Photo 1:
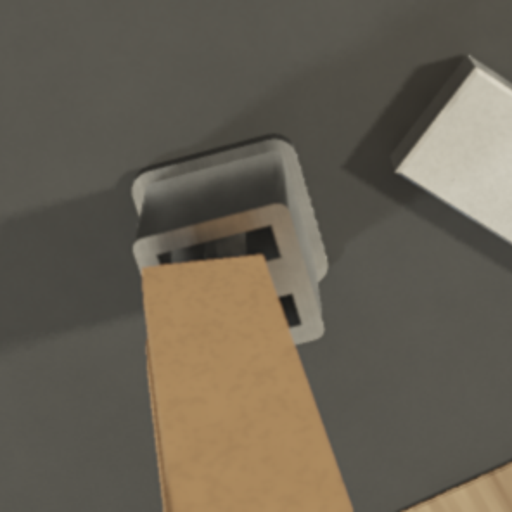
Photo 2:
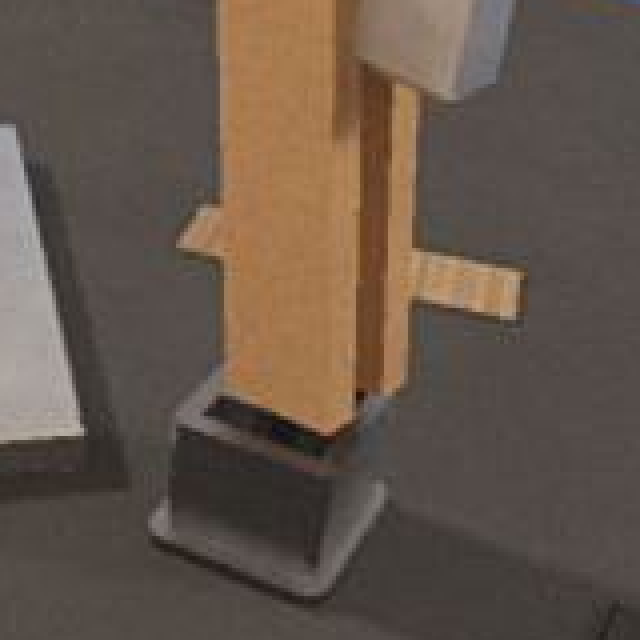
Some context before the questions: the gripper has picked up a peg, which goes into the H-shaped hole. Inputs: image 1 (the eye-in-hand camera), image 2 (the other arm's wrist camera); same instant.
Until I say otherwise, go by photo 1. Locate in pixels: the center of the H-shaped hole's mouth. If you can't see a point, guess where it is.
(230, 290)

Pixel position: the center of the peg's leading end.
(204, 313)

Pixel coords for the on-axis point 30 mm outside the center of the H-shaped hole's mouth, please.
(227, 427)

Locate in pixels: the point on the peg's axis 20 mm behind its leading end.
(224, 404)

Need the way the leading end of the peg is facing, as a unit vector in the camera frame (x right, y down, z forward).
[-0.19, -0.31, 0.93]

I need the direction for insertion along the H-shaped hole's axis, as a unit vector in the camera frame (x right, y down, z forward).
[-0.03, -0.31, 0.95]

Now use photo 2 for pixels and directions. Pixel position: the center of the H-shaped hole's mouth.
(287, 403)

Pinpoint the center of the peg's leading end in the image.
(317, 387)

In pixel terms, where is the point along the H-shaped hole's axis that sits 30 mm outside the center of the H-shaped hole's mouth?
(315, 208)

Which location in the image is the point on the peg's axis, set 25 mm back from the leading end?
(319, 212)

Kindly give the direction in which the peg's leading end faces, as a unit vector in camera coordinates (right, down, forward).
[-0.04, 0.90, 0.43]

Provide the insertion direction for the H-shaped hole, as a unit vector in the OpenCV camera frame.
[-0.16, 0.85, 0.51]

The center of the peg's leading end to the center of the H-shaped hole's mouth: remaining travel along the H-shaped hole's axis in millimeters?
4.1 mm

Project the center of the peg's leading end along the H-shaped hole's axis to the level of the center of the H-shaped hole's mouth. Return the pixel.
(313, 411)

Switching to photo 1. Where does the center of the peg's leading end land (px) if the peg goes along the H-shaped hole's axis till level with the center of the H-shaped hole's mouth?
(205, 297)

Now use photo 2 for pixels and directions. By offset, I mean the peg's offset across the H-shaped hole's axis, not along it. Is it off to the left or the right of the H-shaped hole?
right

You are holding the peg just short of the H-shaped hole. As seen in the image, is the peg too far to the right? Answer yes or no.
Yes

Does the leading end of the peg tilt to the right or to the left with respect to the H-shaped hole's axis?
Right

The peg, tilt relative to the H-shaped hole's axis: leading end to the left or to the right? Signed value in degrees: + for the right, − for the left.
7.0

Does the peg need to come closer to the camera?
No.

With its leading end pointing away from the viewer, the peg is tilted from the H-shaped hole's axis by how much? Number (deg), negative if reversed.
-5.7

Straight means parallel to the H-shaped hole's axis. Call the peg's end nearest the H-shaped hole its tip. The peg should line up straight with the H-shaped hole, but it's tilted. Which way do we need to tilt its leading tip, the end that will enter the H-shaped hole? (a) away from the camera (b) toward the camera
a

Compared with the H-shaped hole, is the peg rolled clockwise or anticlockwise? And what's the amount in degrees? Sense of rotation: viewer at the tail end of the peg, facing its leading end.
Clockwise, 14.8°

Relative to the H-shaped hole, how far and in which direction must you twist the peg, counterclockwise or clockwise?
Twist it 14.8° counterclockwise.

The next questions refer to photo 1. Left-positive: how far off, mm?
3.5 mm

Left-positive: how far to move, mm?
-3.5 mm
